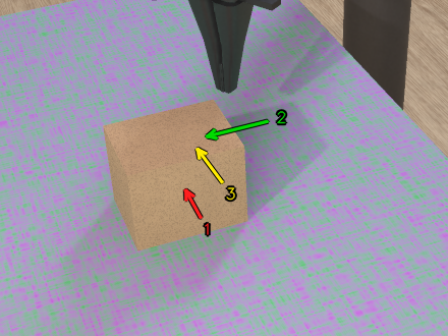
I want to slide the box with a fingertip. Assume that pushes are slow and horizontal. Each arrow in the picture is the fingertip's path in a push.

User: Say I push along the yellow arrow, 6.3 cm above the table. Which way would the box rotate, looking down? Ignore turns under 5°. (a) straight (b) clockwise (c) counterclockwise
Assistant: c
